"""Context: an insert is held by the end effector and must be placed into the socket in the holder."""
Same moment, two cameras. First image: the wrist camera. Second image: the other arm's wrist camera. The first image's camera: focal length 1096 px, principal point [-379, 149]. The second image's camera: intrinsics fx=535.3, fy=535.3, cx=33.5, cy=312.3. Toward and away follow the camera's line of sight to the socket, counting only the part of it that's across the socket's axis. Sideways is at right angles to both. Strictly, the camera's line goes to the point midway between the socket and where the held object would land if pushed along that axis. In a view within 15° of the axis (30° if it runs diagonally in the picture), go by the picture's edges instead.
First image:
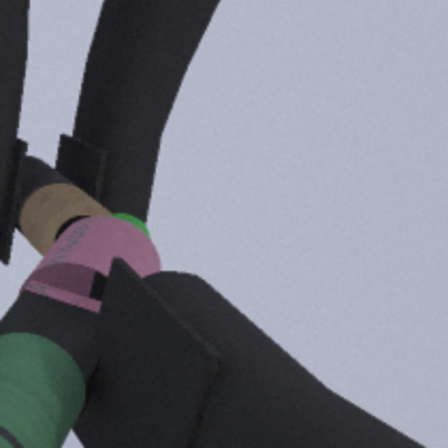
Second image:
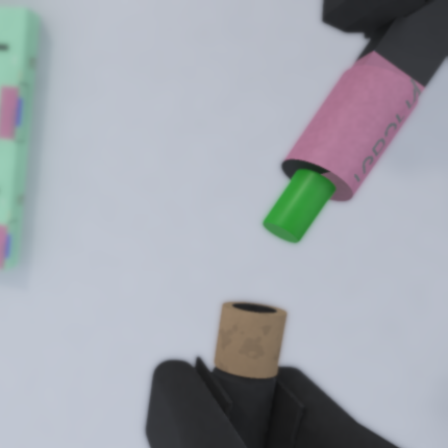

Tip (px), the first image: [123, 237]
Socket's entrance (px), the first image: [81, 240]
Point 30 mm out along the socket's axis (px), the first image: [196, 344]
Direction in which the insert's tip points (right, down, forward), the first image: [0.57, -0.26, 0.78]
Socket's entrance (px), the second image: [254, 307]
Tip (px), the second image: [279, 233]
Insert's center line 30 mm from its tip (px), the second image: [419, 30]
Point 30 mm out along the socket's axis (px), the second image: [291, 81]
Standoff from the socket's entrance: 11.0 mm
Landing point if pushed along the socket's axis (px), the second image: [266, 314]
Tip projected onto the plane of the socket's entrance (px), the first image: [87, 208]
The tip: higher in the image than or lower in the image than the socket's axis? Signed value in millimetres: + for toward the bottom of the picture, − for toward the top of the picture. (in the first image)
-3.8
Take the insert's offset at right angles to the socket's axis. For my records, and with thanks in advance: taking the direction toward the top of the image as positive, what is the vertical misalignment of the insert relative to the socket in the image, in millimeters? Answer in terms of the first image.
+3.8 mm
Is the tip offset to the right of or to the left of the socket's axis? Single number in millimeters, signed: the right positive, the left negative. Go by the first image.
0.2
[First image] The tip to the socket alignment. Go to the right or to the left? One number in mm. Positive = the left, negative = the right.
0.2
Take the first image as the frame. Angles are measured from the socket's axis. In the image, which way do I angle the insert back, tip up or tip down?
Tip down
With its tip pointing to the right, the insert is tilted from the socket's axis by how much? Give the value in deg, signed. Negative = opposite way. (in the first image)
30
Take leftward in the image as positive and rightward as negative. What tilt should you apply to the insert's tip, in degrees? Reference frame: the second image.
-24°
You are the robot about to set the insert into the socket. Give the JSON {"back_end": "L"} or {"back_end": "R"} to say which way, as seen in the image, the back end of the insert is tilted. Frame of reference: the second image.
{"back_end": "R"}
